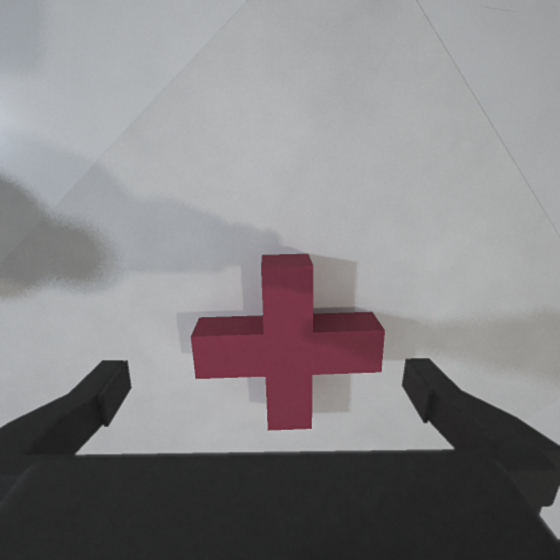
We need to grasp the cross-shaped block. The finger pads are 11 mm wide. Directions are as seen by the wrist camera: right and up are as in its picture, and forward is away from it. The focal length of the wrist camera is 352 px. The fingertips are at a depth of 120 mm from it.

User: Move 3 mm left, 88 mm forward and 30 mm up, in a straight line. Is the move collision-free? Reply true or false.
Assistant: false
